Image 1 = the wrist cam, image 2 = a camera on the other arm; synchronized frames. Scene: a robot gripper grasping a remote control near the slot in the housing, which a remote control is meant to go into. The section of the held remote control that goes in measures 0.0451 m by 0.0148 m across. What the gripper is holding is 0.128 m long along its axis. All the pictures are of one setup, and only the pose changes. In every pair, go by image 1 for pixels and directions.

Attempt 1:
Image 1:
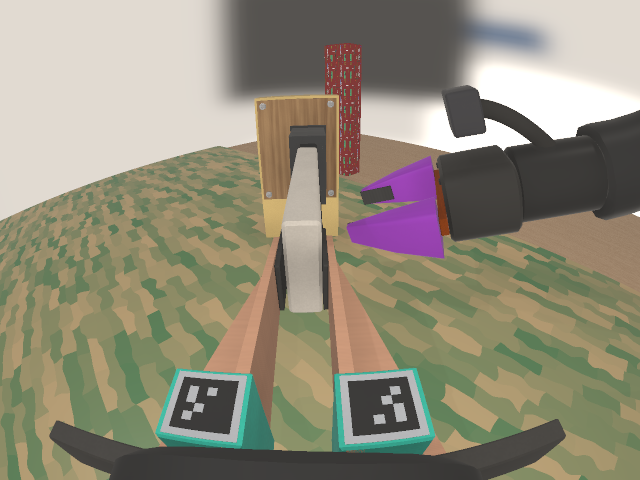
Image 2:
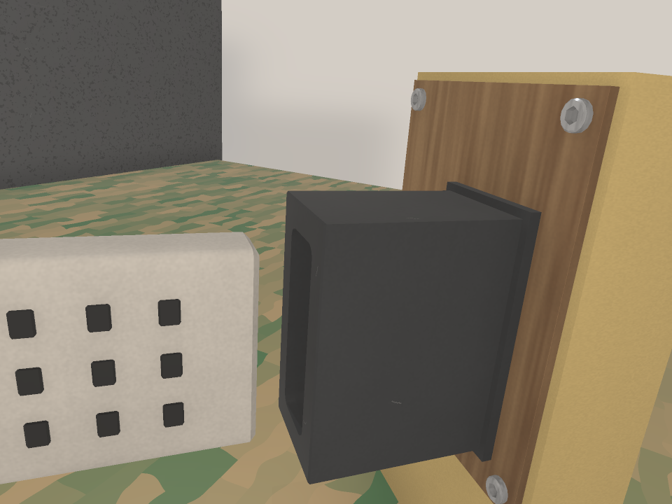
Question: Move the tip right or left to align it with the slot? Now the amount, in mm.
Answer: 0.0 mm
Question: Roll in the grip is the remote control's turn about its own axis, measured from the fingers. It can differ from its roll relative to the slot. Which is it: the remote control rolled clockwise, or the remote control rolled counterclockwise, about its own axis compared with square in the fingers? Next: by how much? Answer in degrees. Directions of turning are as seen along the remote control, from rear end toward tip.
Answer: 0°
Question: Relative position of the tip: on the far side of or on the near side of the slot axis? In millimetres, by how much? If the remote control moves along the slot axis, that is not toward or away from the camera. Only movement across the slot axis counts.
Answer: 0.0 mm
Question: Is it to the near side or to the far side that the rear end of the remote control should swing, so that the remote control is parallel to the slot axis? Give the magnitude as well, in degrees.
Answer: 0°
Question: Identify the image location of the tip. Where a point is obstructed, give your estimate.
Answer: (307, 175)

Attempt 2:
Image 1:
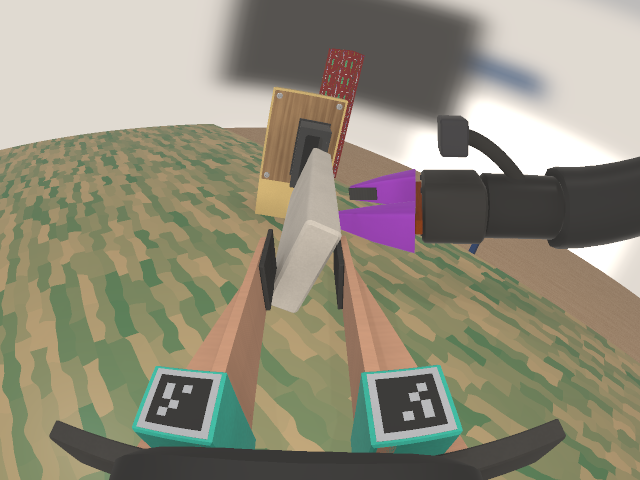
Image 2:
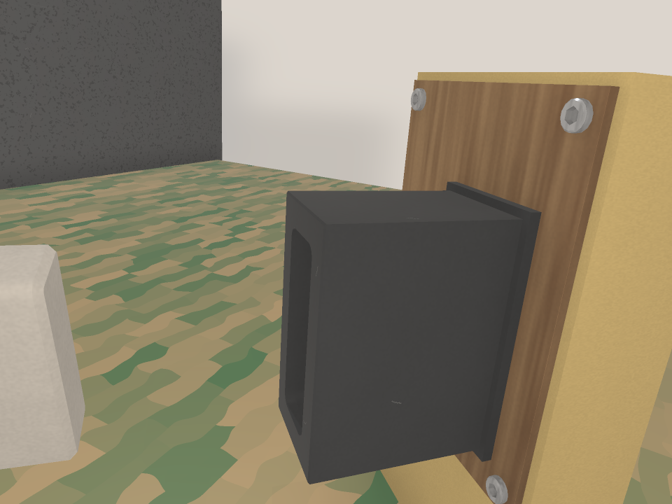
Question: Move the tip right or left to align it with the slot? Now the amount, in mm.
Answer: 0.1 mm right
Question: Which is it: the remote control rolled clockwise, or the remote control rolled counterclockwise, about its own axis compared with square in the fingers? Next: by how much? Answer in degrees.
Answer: 26° clockwise
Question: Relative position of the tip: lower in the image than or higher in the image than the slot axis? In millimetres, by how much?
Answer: 0.5 mm lower
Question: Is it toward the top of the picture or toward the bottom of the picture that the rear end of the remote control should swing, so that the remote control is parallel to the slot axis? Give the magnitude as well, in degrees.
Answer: 1° down
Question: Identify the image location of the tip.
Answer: (310, 175)
